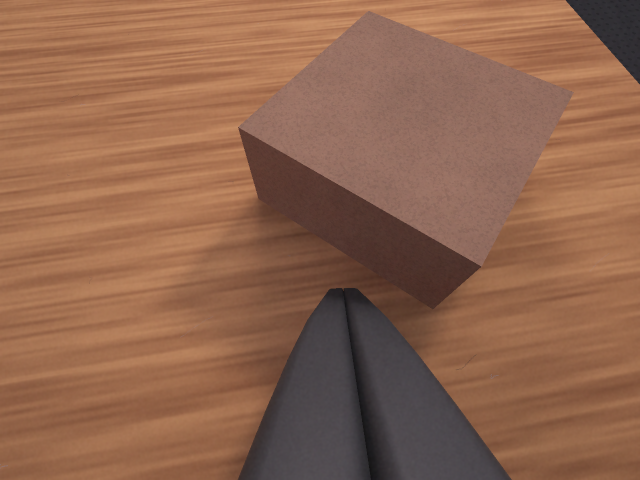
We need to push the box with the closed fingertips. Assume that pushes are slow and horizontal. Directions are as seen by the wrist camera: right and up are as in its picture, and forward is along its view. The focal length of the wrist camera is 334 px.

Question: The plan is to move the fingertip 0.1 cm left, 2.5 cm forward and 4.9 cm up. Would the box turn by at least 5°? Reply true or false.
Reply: true

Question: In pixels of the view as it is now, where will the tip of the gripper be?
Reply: [336, 172]

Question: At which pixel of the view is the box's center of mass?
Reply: [398, 151]

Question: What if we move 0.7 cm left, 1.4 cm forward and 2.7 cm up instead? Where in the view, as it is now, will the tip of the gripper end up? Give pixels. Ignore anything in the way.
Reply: [321, 223]
